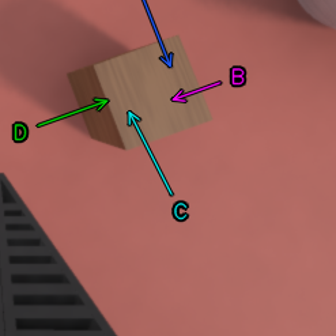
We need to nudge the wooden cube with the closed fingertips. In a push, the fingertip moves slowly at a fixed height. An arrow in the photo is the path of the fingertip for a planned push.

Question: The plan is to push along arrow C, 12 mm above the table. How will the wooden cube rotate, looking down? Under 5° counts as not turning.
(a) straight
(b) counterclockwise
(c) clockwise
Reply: a
